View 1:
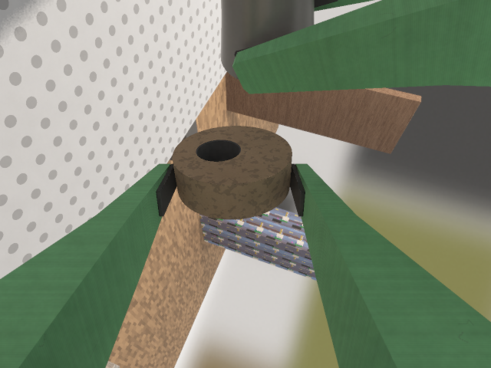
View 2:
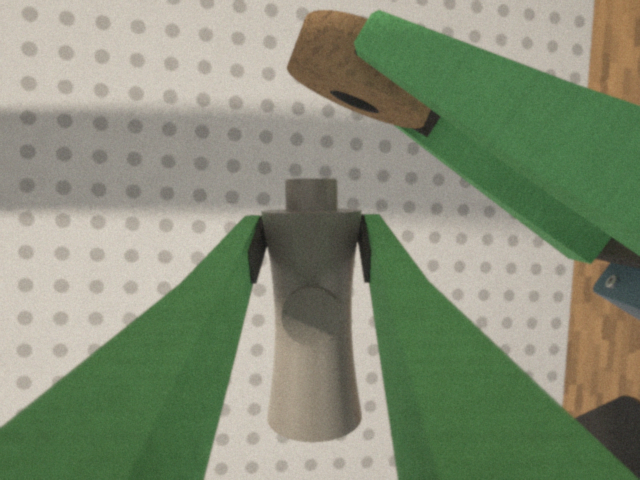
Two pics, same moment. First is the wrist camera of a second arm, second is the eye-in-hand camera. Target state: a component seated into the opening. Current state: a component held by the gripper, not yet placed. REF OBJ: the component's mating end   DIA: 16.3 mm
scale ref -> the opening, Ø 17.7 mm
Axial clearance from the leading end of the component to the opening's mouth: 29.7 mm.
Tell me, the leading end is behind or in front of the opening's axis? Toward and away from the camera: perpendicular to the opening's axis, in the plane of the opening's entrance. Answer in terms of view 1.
In front

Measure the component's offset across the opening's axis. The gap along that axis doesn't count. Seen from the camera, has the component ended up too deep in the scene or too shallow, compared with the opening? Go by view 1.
Too shallow
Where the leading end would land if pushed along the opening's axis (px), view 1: [266, 149]
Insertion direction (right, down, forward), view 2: [0.38, -0.91, -0.14]

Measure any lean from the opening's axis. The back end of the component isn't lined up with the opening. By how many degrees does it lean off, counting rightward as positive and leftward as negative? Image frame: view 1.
-3°
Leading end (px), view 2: [311, 179]
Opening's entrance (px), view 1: [218, 150]
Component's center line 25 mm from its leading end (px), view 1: [267, 7]
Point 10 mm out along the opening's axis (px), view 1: [216, 127]
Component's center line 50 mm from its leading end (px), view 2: [313, 335]

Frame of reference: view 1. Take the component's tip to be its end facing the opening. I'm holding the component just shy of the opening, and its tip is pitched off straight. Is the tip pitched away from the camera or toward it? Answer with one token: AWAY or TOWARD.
AWAY

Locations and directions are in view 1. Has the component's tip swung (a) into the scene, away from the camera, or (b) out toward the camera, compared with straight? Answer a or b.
a
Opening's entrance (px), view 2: [354, 102]
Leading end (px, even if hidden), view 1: [267, 76]

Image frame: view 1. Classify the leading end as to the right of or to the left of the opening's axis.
Right

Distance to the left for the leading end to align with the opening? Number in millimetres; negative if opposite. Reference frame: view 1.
19.6
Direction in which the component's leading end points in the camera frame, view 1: [0.07, 0.53, 0.84]
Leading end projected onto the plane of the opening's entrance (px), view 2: [348, 86]
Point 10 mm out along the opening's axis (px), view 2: [343, 129]

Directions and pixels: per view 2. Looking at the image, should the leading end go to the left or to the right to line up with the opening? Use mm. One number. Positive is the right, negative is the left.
3.7
